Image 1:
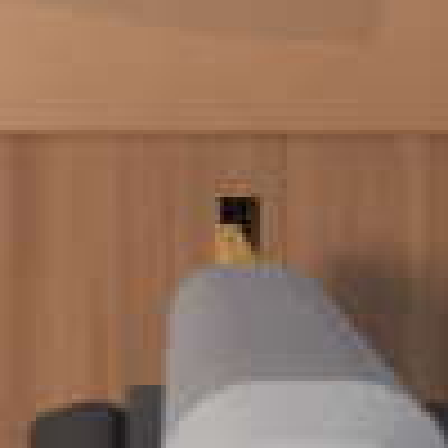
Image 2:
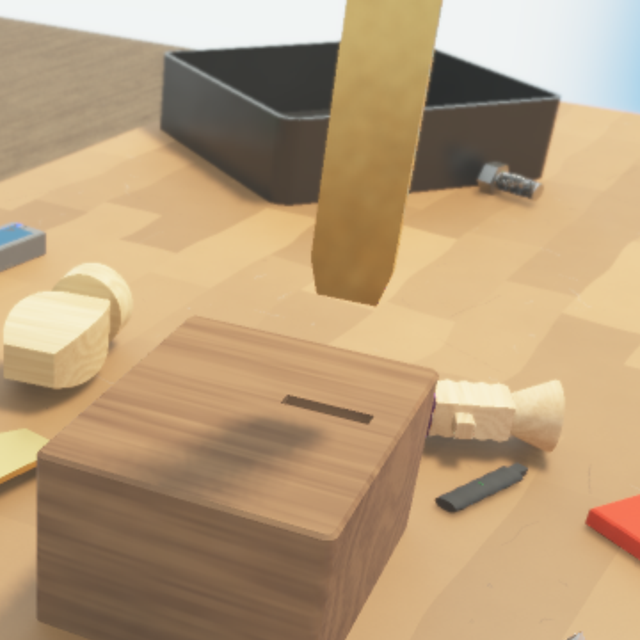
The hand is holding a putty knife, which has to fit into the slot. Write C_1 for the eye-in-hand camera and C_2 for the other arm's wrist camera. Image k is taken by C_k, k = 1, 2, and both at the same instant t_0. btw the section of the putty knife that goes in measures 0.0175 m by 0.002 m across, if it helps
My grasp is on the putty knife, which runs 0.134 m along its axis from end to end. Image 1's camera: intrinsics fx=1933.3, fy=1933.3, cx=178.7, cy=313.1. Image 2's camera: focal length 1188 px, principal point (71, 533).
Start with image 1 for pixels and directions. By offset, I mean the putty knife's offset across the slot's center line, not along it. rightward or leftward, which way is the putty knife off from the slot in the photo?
leftward
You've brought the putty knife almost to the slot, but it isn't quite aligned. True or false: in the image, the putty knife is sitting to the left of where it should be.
True
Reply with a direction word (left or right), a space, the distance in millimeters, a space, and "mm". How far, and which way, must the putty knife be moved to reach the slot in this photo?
right 2.4 mm
